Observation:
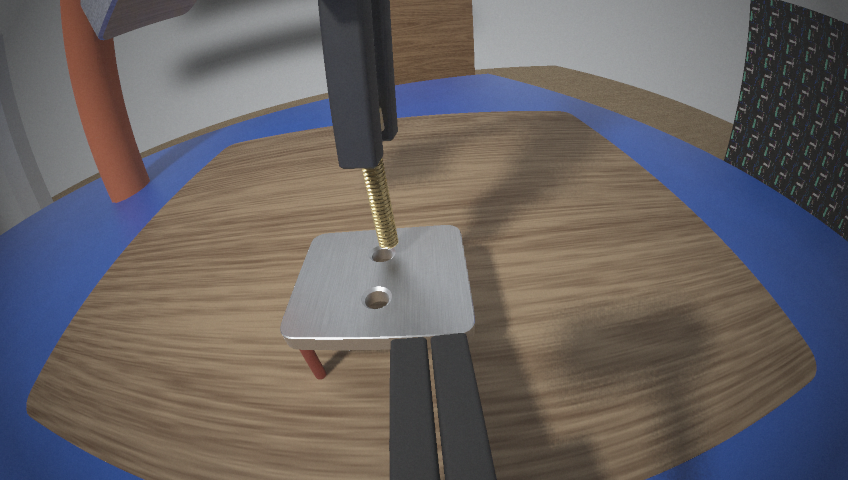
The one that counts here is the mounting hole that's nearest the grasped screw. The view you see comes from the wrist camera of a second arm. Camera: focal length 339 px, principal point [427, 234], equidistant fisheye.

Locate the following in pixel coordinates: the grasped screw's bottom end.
[388, 243]

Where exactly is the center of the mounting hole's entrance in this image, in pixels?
[382, 253]

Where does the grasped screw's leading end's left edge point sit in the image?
[379, 245]

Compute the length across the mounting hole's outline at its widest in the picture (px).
22 px

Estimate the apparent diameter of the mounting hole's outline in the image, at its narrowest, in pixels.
13 px

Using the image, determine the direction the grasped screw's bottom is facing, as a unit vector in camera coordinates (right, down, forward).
[0.11, 0.81, 0.58]

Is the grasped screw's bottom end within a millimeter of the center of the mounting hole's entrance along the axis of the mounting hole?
no

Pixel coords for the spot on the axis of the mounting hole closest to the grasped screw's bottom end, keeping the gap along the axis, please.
[380, 243]

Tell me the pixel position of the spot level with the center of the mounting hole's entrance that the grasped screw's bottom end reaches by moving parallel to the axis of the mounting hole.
[390, 253]

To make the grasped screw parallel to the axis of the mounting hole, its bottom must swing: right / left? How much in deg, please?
left, 2°

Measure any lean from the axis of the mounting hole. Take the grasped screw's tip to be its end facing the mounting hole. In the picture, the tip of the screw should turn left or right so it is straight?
left

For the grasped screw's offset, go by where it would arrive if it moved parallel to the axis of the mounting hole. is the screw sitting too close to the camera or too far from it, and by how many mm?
too close to the camera, 1.1 mm

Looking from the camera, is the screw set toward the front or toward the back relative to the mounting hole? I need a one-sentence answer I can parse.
It is set toward the front.

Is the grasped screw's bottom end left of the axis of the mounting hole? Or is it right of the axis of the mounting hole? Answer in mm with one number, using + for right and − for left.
3.4

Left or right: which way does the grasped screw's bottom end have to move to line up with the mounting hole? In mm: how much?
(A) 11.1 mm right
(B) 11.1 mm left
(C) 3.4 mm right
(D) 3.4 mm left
D

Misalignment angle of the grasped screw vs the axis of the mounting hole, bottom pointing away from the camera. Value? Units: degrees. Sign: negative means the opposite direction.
-1

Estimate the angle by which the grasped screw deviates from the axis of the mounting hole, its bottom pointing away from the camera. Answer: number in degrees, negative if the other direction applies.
-1

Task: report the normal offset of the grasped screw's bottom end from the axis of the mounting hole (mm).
3.6 mm
